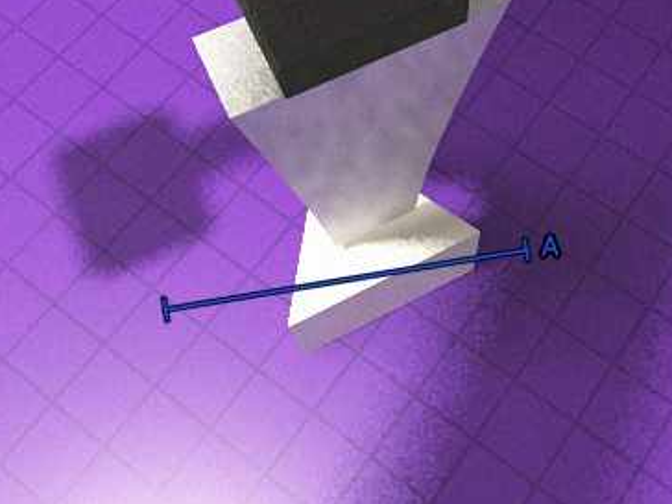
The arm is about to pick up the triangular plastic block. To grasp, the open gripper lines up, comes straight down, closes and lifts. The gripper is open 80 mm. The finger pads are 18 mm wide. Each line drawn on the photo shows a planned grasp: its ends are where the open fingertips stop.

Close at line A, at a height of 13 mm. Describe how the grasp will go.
It's held firmly, and lifts cleanly.
